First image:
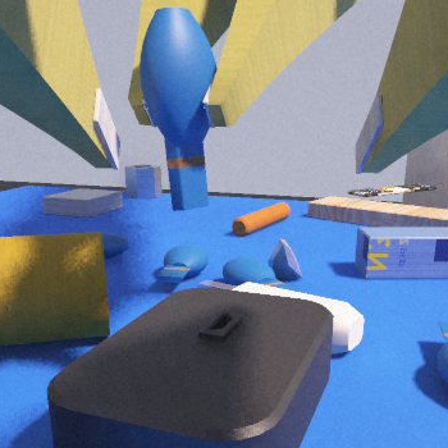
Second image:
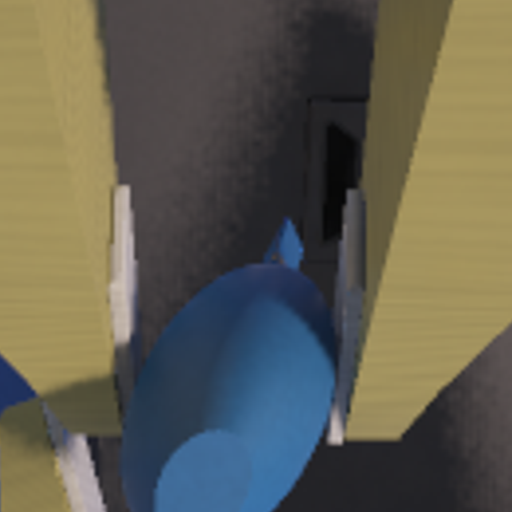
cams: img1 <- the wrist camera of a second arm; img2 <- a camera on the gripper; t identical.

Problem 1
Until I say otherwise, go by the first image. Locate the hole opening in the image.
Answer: (221, 321)
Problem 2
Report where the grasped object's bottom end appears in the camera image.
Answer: (193, 207)
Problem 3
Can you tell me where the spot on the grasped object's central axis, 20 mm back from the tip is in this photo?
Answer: (184, 117)
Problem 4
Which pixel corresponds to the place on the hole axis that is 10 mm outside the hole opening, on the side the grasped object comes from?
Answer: (221, 282)
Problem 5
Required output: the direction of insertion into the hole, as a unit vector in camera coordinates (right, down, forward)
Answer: [0.00, 0.94, 0.33]
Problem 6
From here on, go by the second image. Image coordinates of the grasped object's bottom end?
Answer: (268, 281)
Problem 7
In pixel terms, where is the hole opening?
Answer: (339, 185)
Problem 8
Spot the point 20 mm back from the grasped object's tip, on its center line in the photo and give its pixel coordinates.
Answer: (241, 366)
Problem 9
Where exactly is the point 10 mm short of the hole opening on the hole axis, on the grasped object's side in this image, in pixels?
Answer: (344, 217)
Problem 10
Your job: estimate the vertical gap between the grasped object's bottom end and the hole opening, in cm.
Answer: 2.7
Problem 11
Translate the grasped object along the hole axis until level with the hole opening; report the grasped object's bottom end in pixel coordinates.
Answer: (265, 184)
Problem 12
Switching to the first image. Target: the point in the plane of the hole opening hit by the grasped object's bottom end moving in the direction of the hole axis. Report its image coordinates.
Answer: (195, 317)
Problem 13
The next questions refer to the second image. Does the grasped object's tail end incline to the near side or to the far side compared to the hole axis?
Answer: near side
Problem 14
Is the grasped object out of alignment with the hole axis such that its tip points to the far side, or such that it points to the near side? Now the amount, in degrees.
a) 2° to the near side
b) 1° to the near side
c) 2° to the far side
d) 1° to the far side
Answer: c
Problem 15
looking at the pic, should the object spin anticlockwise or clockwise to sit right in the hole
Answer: anticlockwise
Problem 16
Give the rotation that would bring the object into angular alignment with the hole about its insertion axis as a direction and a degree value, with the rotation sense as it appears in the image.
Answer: anticlockwise 27 deg
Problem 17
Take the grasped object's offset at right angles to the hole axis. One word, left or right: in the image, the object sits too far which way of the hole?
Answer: left
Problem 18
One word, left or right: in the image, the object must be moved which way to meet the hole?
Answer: right
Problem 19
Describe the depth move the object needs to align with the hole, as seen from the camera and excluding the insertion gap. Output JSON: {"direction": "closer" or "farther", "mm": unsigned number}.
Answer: {"direction": "farther", "mm": 1}
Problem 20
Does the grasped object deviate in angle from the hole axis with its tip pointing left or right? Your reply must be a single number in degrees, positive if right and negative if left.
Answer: 6
